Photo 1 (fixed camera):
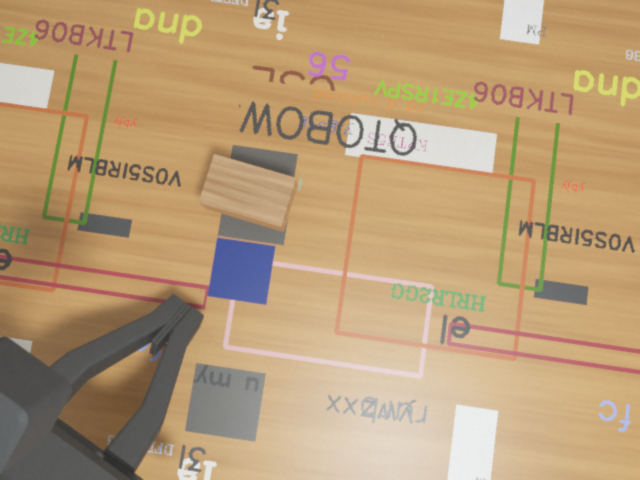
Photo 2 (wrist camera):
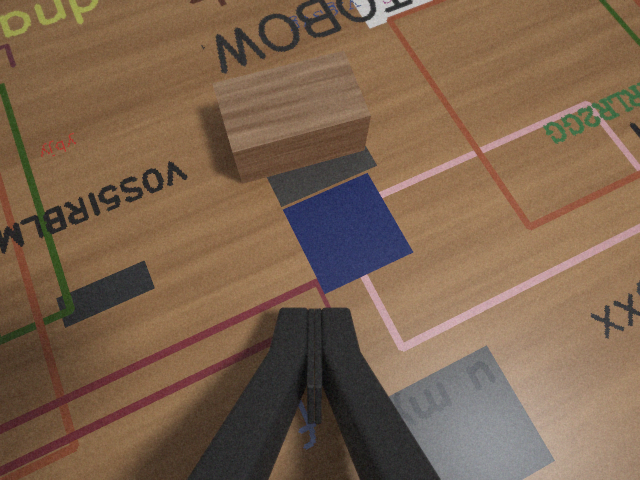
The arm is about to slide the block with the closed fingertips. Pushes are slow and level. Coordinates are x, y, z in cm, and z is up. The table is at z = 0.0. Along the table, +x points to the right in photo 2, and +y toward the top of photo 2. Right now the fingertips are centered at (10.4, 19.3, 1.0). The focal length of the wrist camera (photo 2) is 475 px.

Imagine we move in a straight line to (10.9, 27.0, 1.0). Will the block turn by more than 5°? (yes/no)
yes
